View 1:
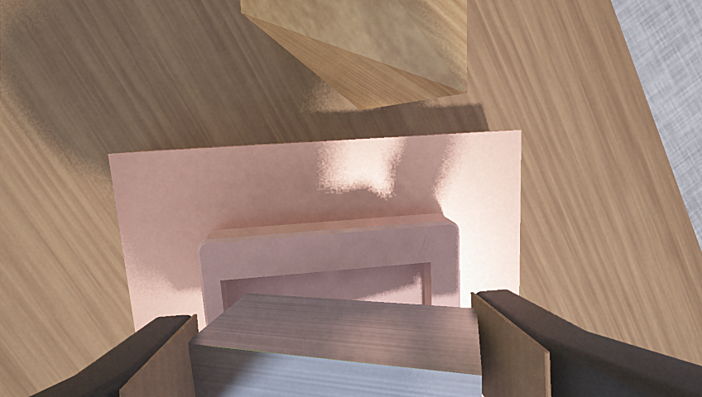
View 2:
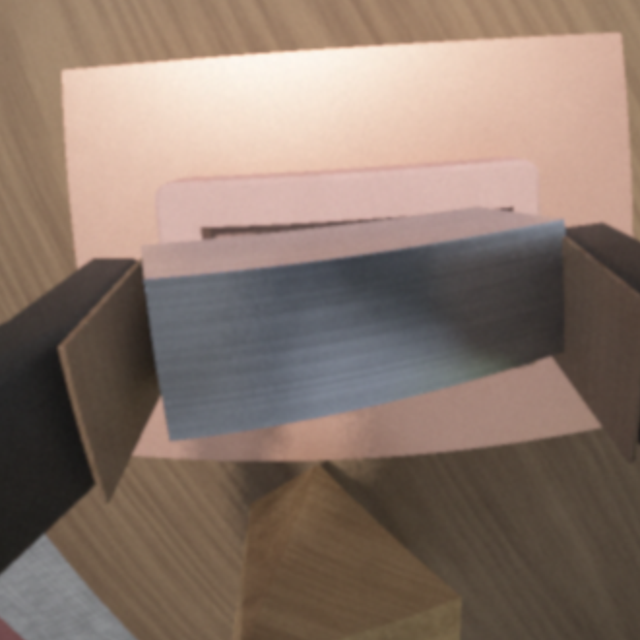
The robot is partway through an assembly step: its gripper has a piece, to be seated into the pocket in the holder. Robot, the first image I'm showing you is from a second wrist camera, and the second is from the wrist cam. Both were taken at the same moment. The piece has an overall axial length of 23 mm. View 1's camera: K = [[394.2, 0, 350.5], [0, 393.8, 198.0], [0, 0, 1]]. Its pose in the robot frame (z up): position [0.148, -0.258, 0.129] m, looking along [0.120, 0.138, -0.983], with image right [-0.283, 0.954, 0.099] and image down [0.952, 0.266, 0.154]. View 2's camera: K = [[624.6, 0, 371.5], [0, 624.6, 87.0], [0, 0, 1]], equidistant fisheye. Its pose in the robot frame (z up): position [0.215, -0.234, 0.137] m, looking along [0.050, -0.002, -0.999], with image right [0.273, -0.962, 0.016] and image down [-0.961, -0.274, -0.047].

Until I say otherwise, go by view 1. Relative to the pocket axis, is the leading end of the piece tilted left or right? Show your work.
Leading end at (354,338)
20 mm back along its center line: (326,396)
If it were straight, that would be at (367,394)
The difference has a component of 40.0 px left
At about 5.53 px/mm, that's 40.0 / 5.53 = 7.2 mm
Its rear end leans asin(7.2 / 20) = 21° that way, so its leading end points right
Final answer: Right

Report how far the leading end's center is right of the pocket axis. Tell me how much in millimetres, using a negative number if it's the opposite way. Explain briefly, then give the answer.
Leading end at (354,338), pocket at (330,307)
Gap along the axis ≈ 13.6 mm
Pushed straight in, it lands at (349,312)
Its miss has a component of 17.8 px right
Scale that way ≈ 3.81 px/mm
Offset = 17.8 / 3.81 = 4.7 mm
Final answer: +4.7

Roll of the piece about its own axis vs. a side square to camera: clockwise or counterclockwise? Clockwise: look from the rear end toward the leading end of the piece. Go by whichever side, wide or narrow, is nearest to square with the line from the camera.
Counterclockwise

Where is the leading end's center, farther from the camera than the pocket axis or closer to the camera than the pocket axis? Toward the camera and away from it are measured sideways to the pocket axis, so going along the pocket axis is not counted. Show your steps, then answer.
View 1: leading end at (354,338), pocket at (330,307)
View 2: leading end at (327,289), pocket at (360,276)
Let g be the gap along the axis, d the offset away from view 1's camera, and s the offset to the right in view 1
s ≈ 4.7 mm
In view 1 it looks 7.6 mm out along the axis: 0.41 g + 0.91 d - 0.05 s = 7.6
In view 2 it looks 2.0 mm out along the axis: 0.25 g - 0.95 d + 0.16 s = 2.0
Solving: g = 13.9 mm, d = 2.3 mm
Final answer: Farther
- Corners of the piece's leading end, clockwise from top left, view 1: (247,292), (476,308), (476,390), (255,363)
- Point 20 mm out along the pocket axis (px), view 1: (334,347)
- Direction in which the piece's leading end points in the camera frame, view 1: [0.27, -0.19, 0.95]
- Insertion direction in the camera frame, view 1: [-0.10, -0.15, 0.98]
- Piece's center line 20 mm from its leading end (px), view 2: (378,323)
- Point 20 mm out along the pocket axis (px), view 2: (360,311)
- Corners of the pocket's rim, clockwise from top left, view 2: (200,227), (514,206), (517,316), (212,336)
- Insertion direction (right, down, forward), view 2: [-0.02, 0.05, 1.00]
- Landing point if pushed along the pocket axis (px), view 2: (331,267)
